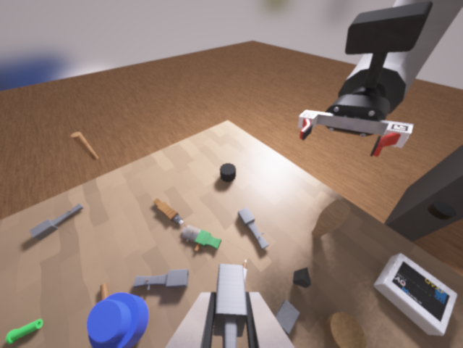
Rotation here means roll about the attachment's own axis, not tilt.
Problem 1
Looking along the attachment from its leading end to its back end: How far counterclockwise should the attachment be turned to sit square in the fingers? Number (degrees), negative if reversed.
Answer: -6
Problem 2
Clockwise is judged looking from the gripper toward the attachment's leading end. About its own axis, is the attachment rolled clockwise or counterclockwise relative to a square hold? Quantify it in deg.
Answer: clockwise, 6 degrees
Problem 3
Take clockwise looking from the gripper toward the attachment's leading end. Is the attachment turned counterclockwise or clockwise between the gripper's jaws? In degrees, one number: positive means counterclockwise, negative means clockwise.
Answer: -6
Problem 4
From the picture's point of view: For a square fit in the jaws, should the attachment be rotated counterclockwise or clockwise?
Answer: counterclockwise
